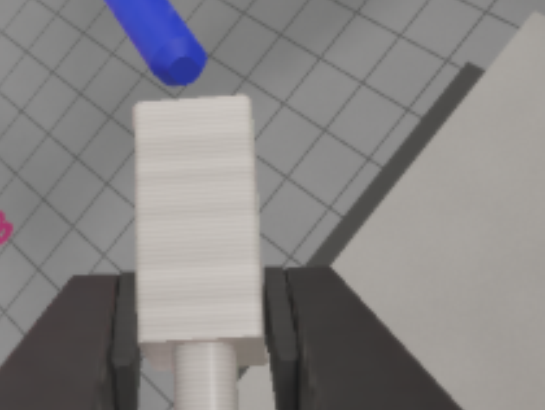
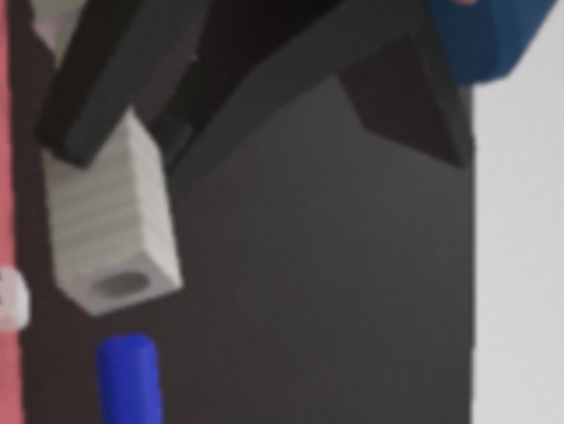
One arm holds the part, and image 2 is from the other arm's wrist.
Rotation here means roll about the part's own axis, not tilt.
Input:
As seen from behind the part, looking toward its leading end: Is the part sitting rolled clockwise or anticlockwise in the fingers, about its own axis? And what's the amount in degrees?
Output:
4 degrees anticlockwise
